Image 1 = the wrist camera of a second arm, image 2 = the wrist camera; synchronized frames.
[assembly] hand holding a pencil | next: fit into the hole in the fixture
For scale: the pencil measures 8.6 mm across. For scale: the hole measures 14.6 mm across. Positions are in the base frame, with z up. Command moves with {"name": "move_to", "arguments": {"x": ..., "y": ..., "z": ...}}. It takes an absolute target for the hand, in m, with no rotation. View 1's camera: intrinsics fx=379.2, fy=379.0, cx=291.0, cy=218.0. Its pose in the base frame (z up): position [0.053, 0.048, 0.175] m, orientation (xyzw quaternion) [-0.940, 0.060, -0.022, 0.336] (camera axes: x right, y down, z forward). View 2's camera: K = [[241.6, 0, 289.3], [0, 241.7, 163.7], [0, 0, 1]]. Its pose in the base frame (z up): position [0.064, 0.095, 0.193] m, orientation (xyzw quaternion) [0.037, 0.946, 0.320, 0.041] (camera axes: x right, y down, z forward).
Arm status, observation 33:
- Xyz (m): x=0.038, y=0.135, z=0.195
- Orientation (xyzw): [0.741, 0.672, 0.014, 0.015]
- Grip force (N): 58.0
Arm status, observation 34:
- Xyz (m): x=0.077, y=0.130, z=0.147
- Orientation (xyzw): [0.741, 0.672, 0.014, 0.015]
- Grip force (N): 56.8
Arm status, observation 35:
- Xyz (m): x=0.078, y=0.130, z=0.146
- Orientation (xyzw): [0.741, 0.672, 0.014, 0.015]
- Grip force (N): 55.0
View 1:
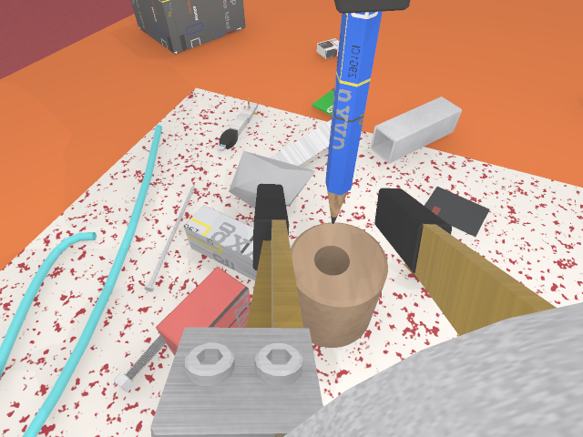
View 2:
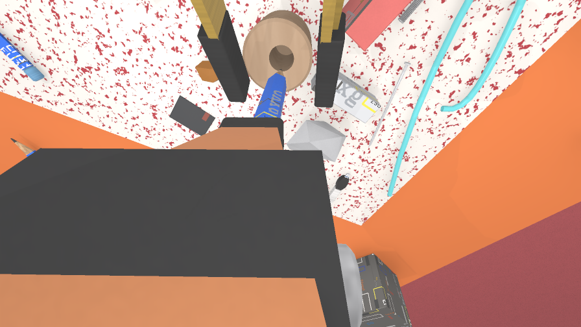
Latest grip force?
55.0 N
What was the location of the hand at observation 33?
x=0.038, y=0.135, z=0.195
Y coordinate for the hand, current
0.130 m
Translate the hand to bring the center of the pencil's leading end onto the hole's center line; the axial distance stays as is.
{"name": "move_to", "arguments": {"x": 0.080, "y": 0.131, "z": 0.146}}
